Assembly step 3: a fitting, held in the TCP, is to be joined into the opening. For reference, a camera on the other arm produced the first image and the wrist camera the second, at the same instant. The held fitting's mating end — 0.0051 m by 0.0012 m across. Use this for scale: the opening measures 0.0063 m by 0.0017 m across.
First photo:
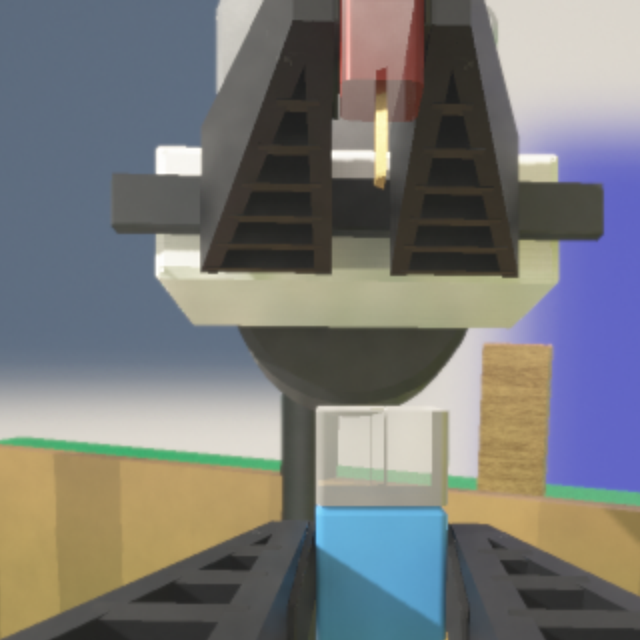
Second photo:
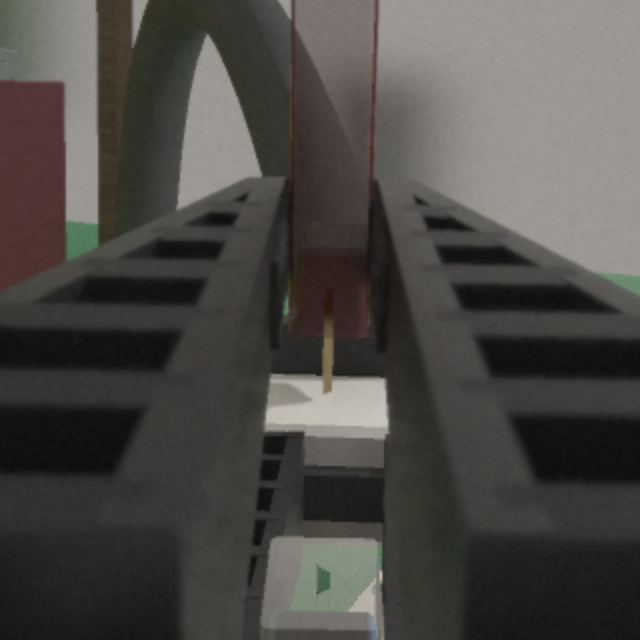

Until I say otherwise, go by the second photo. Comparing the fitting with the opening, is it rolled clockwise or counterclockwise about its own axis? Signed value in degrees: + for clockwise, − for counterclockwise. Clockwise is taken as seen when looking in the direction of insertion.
0
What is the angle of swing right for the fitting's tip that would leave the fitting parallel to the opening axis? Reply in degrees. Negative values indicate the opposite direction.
0
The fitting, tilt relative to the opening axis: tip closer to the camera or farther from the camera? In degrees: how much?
Farther, 8°
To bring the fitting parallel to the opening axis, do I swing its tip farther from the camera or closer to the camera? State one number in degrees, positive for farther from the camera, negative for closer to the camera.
-8
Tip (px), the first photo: (380,182)
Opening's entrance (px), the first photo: (378,408)
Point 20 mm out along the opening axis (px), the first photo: (380,241)
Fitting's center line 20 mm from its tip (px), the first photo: (380,17)
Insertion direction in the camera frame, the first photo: [-0.01, 0.99, 0.11]
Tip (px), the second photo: (327,385)
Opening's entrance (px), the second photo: (323,579)
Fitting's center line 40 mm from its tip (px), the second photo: (333,79)
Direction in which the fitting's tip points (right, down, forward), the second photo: [-0.02, 0.96, 0.28]
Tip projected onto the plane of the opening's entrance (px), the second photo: (323,579)
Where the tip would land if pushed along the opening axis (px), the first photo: (378,408)
